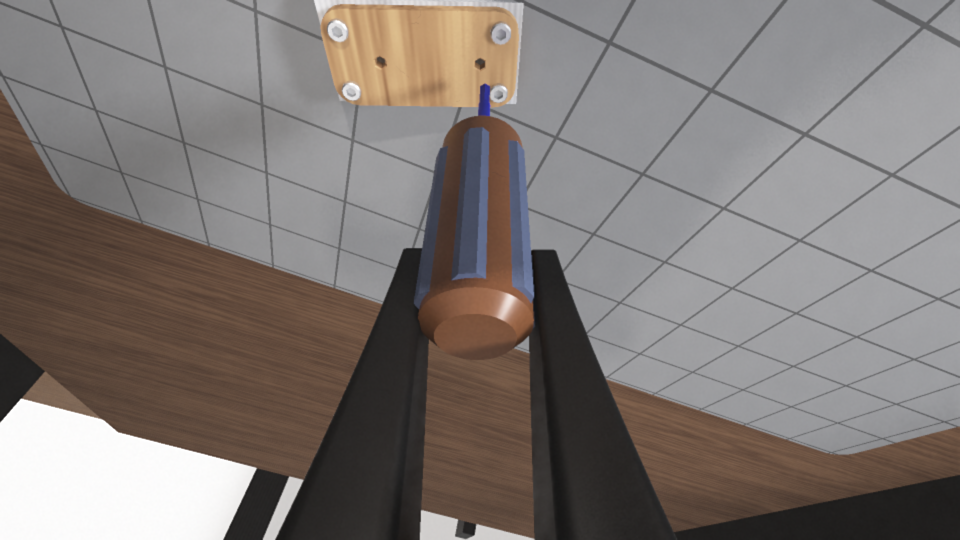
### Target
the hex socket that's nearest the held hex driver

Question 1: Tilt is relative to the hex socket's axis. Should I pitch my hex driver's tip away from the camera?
No.
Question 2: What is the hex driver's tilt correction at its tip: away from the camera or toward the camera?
The tip needs 2° toward the camera.
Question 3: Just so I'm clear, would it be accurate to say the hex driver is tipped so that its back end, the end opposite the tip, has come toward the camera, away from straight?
Yes
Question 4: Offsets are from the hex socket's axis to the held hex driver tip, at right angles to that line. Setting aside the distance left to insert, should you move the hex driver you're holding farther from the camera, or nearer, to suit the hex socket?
Nearer
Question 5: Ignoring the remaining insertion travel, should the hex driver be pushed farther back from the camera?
No.
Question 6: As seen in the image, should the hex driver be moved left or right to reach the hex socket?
Left
